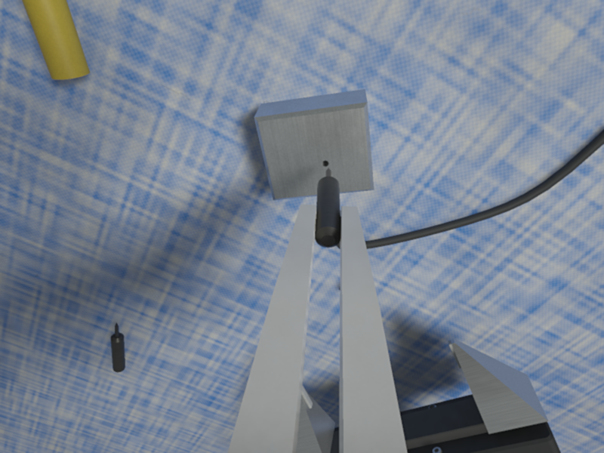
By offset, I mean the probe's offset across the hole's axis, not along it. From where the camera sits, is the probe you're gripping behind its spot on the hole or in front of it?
In front

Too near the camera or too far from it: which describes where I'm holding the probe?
Too near the camera.

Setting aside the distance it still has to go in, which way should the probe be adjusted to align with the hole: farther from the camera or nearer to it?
Farther

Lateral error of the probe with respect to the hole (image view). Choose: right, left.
Right
